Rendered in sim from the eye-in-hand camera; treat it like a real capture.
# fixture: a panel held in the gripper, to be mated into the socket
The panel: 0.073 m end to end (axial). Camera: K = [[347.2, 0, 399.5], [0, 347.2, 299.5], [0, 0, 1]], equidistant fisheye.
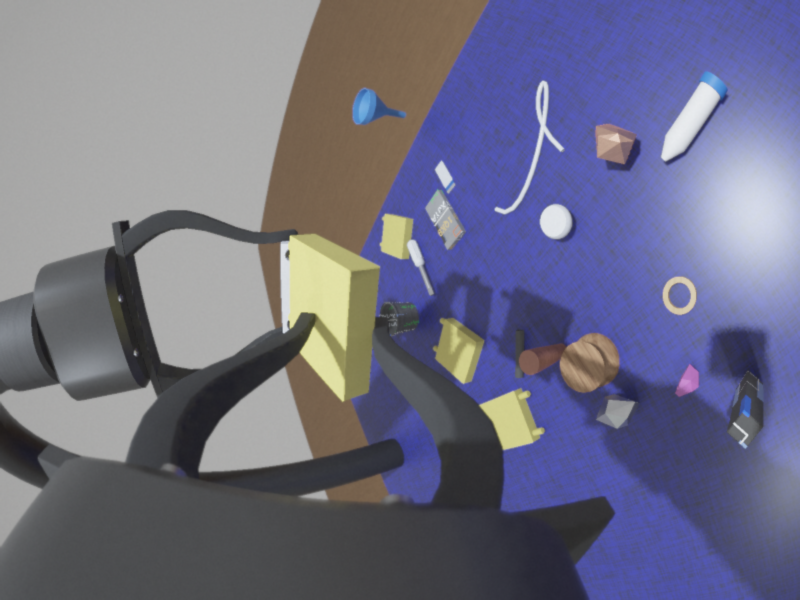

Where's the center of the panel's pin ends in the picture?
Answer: (292, 281)
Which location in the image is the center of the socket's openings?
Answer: (292, 290)
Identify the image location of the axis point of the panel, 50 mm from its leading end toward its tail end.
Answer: (333, 316)
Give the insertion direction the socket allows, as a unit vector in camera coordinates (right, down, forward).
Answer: [-0.33, -0.25, 0.91]
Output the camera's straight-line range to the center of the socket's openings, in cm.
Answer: 21.4 cm
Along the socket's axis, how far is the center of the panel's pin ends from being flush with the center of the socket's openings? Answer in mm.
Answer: Hard to tell when looking along the axis: probably 0 to 21 mm. A look from the side would settle it.
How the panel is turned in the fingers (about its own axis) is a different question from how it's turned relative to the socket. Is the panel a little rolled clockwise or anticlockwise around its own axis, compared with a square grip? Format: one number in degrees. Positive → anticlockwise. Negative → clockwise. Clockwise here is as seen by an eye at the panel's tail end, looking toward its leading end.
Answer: -1.7
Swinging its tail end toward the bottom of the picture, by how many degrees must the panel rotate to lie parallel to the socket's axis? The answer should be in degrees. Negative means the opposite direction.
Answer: -9.6
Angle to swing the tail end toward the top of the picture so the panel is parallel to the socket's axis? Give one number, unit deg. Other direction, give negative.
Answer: 9.6
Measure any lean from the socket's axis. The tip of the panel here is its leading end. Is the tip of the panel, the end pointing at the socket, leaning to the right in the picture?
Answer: No
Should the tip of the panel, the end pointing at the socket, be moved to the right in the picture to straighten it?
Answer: Yes
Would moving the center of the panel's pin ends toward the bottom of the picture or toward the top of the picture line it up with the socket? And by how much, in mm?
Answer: down, 7 mm
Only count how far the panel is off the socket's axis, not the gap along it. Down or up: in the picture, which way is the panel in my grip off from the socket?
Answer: up
